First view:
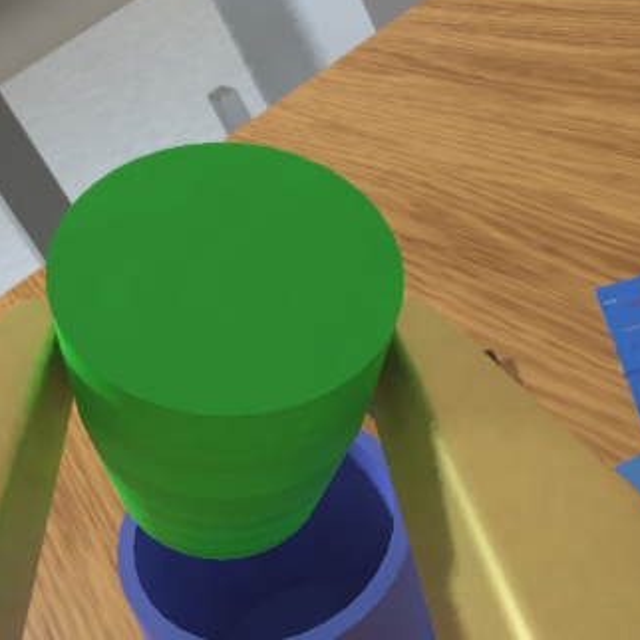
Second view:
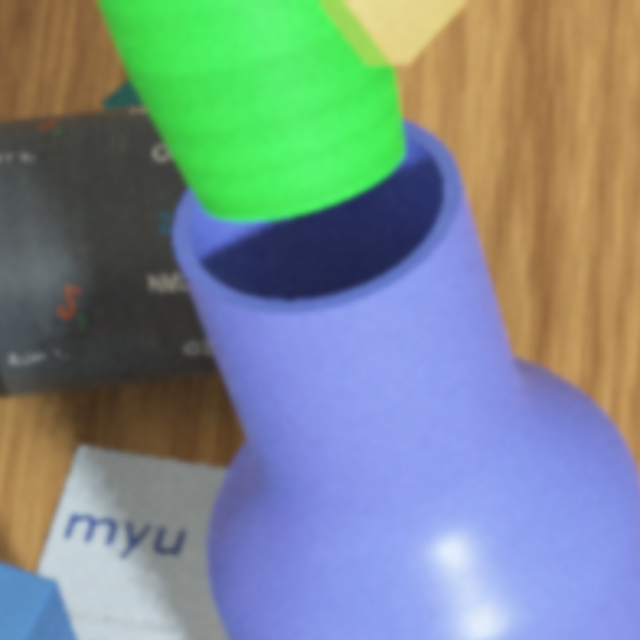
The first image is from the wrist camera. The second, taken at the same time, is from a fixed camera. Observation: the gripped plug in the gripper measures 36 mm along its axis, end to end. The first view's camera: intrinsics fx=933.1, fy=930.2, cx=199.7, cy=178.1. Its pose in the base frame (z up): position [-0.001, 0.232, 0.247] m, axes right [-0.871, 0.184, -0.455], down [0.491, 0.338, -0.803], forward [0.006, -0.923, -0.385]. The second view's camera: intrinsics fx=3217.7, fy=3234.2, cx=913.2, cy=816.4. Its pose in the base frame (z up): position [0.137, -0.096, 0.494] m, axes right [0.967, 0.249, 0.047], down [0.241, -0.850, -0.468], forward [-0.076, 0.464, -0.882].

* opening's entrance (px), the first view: (260, 519)
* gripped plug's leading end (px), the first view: (219, 454)
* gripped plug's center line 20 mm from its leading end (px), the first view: (221, 358)
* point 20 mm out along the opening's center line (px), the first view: (220, 404)
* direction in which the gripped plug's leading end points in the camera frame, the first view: [0.00, 0.72, 0.69]
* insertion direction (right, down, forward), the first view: [0.26, 0.84, 0.48]
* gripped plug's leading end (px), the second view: (303, 174)
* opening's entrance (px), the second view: (317, 209)
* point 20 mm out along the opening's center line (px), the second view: (275, 86)
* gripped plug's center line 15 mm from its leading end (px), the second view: (264, 60)
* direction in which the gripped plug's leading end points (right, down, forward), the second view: [0.21, 0.82, 0.54]
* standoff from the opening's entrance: 9.3 mm
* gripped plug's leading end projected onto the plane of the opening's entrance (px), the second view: (322, 230)
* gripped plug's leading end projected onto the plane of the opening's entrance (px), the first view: (237, 504)
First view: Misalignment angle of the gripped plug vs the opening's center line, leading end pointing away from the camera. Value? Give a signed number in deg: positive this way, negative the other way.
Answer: 17.3
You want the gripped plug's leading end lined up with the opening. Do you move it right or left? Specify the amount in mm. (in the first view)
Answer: 2.1 mm right
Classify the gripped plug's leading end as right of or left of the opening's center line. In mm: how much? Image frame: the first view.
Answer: 2.1 mm left
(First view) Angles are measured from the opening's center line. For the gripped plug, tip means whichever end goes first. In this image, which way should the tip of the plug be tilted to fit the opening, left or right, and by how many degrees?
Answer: Right, 11.0 degrees
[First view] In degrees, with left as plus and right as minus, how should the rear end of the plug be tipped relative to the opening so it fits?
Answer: +11.0°
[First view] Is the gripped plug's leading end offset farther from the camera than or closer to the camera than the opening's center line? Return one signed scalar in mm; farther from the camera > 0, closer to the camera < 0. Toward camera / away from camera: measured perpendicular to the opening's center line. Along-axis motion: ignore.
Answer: 3.6
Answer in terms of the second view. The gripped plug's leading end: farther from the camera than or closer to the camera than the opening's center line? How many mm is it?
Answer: 4.1 mm closer
